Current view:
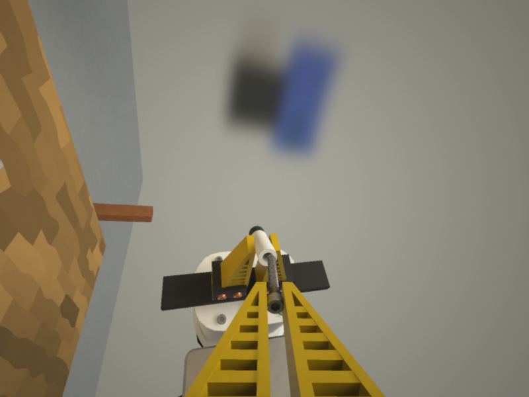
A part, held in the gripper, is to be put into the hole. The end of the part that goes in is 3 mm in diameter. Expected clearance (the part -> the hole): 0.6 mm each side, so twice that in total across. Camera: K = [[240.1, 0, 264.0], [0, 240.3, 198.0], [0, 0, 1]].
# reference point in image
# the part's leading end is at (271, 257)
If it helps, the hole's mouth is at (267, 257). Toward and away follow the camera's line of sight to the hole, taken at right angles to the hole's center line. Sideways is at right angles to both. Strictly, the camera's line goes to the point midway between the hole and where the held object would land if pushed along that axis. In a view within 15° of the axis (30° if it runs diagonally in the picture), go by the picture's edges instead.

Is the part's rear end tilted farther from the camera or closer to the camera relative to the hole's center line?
Closer
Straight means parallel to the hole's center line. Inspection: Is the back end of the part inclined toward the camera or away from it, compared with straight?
The back end is inclined 6.4° toward the camera.
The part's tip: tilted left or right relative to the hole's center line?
Right
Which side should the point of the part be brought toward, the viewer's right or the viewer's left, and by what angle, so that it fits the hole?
The viewer's left, 10.2°
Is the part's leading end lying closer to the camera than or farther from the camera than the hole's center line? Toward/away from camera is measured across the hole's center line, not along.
Closer
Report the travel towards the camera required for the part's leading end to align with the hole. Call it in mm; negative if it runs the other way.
-1
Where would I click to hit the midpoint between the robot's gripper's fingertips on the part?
(273, 294)
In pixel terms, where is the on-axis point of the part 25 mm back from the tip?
(275, 303)
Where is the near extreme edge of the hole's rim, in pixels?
(265, 253)
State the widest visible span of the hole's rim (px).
11 px
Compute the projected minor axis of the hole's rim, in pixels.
10 px
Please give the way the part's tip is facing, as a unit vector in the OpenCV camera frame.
[-0.01, -0.24, 0.97]
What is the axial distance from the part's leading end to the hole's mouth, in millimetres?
3 mm
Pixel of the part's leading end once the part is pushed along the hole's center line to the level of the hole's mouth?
(269, 253)
